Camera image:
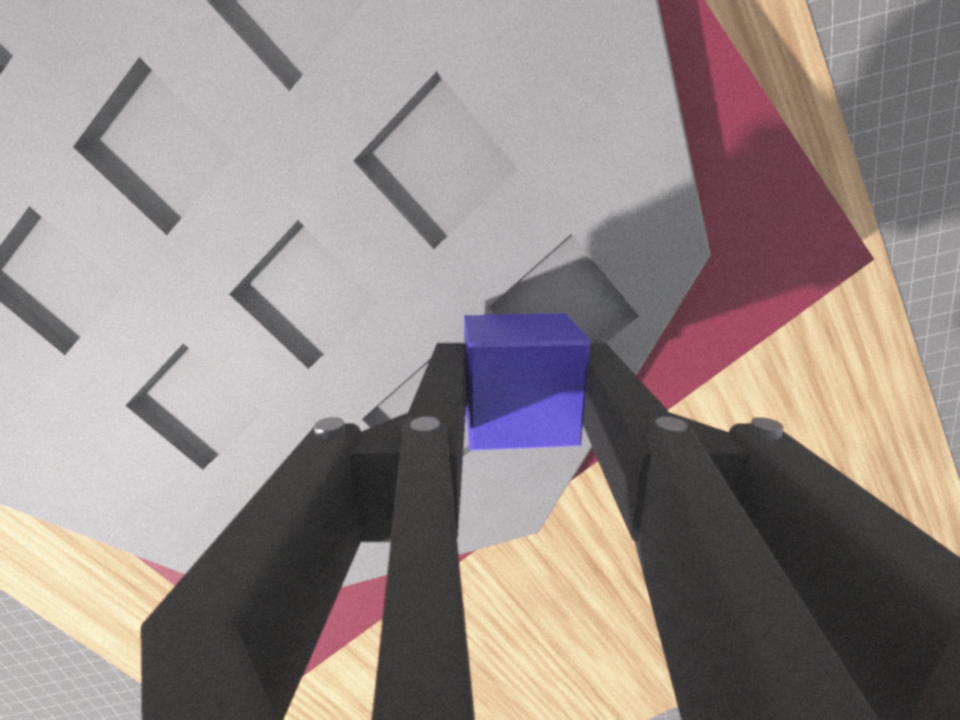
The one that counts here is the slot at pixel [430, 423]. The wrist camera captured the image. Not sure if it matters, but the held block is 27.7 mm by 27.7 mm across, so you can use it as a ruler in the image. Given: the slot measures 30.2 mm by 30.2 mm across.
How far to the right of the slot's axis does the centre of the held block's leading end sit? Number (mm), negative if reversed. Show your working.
Leading end at [513, 360], slot at [430, 423]
Gap along the axis ≈ 3.4 mm
Pushed straight in, it lands at [512, 357]
Its miss has a component of 72.8 px to the right
Scale that way ≈ 3.36 px/mm
Offset = 72.8 / 3.36 = 21.7 mm
Answer: 21.7
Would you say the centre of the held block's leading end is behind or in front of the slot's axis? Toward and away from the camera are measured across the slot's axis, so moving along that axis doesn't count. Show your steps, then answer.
Leading end at [513, 360], slot at [430, 423]
Gap along the axis ≈ 3.4 mm
Pushed straight in, it lands at [512, 357]
Its miss has a component of 76.1 px toward the viewer
Scale that way ≈ 3.12 px/mm
Offset = 76.1 / 3.12 = 24.4 mm
Answer: In front
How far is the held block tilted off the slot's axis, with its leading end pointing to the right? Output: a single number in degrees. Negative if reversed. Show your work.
Leading end at [513, 360]
20 mm back along its center line: [525, 389]
If it were straight, that would be at [516, 386]
The difference has a component of 9.2 px to the right
At about 4.1 px/mm, that's 9.2 / 4.1 = 2.2 mm
Its back end leans asin(2.2 / 20) = 6° that way, so its leading end points to the left
Answer: -6
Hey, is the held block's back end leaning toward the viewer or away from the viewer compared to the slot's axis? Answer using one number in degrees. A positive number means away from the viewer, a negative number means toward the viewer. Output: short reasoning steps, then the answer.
Leading end at [513, 360]
20 mm back along its center line: [525, 389]
If it were straight, that would be at [516, 386]
The difference has a component of 2.2 px away from the viewer
At about 3.84 px/mm, that's 2.2 / 3.84 = 0.6 mm
Its back end leans asin(0.6 / 20) = 2° that way, so its leading end points toward the viewer
Answer: 2
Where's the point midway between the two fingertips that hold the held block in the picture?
[520, 373]
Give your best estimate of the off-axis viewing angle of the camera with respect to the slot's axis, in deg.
27°
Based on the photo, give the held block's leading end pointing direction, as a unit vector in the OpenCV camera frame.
[-0.08, -0.35, 0.93]
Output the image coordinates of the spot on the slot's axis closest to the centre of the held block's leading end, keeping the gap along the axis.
[429, 428]
